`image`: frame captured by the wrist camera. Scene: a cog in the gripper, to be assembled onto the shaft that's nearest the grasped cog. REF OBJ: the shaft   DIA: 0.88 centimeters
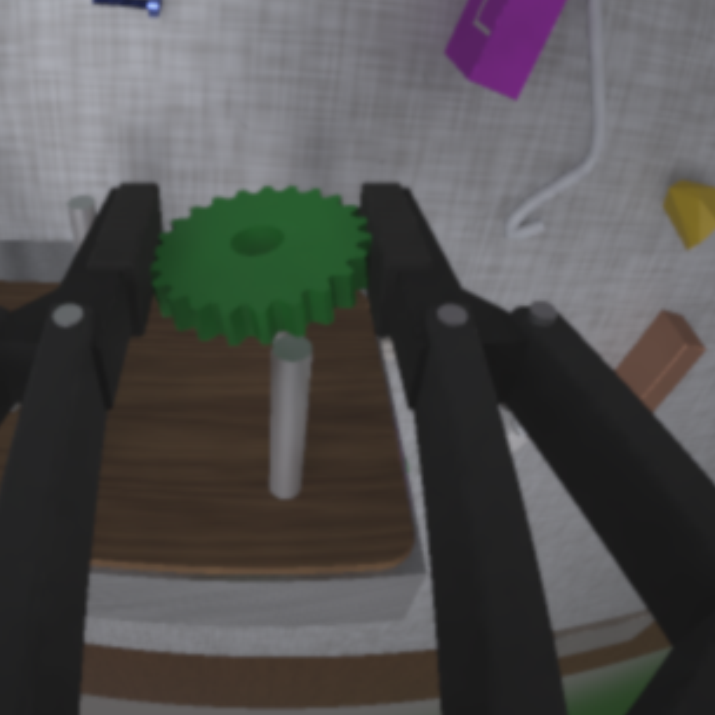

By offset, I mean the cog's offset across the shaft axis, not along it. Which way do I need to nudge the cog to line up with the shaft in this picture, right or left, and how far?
Right, 6.6 mm

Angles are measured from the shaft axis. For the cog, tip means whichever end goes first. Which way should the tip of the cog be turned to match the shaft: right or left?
Left

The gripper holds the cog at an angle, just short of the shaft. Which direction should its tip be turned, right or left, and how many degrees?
Left, 9 degrees

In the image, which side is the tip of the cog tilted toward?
Right
